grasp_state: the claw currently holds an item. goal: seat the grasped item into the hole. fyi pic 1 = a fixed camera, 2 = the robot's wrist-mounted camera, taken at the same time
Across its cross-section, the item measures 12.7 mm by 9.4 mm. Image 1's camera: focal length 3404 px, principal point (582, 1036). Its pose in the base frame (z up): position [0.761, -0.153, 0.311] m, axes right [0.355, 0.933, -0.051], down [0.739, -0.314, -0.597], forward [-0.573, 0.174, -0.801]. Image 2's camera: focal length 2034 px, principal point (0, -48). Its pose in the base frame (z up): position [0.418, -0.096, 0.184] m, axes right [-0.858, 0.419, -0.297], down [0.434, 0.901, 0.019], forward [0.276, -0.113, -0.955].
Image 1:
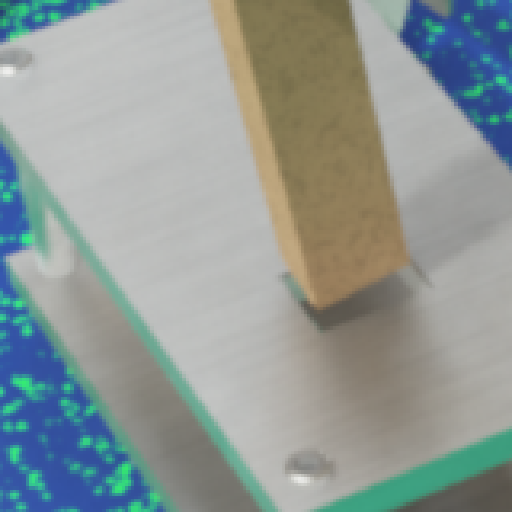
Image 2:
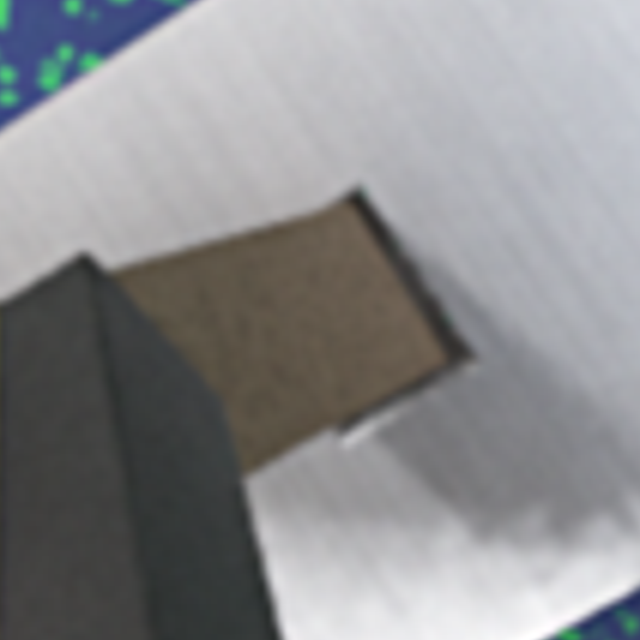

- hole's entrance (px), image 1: (355, 281)
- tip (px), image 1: (346, 261)
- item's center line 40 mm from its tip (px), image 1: (285, 24)
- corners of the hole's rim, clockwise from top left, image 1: (281, 276), (388, 234), (429, 286), (322, 329)
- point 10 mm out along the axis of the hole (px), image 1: (346, 216)
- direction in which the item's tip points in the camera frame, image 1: [0.10, 0.44, 0.89]
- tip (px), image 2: (343, 312)
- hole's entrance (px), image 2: (350, 315)
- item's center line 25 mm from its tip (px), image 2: (210, 370)
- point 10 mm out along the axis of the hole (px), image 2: (330, 343)
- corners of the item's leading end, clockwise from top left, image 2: (243, 266), (349, 200), (447, 360), (337, 424)
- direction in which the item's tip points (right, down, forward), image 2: [0.46, 0.02, 0.89]
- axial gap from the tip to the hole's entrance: 3.2 mm
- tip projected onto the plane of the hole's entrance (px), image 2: (349, 304)
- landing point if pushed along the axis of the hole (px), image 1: (348, 281)
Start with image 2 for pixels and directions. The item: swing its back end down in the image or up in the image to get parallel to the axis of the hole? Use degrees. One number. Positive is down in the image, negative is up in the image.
2
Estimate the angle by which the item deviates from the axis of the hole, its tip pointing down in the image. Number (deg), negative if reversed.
2
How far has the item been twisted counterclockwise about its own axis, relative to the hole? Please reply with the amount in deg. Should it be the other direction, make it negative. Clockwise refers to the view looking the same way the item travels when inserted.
0
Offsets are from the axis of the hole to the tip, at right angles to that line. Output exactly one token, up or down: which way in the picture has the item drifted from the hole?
up
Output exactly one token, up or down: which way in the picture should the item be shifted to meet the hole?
down
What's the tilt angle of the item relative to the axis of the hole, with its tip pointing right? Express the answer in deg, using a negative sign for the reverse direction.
10
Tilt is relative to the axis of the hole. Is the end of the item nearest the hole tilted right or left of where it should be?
right
